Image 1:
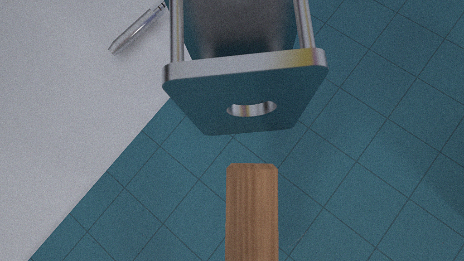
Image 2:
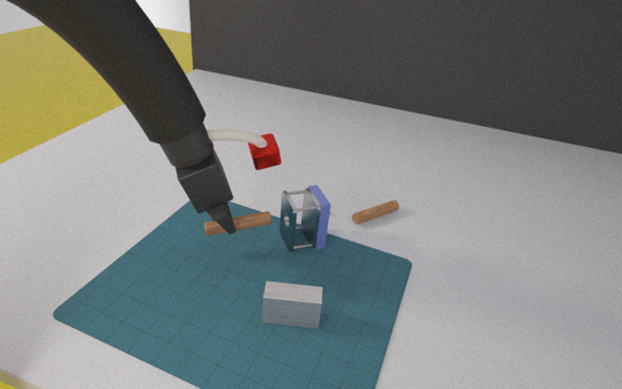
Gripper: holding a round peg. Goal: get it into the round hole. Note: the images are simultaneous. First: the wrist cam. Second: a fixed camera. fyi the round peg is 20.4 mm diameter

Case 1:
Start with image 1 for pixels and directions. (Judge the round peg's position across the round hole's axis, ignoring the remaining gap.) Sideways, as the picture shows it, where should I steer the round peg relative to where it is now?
Further right

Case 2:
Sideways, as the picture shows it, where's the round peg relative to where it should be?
Too far left

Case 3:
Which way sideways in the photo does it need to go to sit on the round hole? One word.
right

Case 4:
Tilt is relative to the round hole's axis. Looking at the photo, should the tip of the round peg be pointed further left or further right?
It should be pointed further left.

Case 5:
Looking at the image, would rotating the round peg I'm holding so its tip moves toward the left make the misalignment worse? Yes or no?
No

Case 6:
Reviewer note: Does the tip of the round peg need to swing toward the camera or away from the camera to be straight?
The tip needs to swing 7° away from the camera.

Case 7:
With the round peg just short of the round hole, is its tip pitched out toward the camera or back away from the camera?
Out toward the camera

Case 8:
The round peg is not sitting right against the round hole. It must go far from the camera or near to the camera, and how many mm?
Far from the camera, by 7.8 mm.

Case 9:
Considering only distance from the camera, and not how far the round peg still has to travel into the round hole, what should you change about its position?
Move it farther from the camera

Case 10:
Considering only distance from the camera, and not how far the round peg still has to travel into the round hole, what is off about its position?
It is too close to the camera
